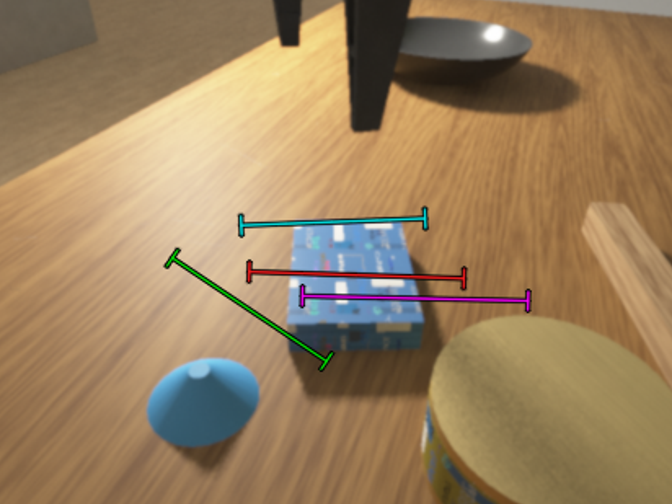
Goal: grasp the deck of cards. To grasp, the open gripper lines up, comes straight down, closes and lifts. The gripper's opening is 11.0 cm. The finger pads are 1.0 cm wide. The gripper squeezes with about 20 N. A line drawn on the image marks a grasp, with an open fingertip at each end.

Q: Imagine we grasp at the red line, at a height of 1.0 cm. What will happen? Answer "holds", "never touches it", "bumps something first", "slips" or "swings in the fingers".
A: holds
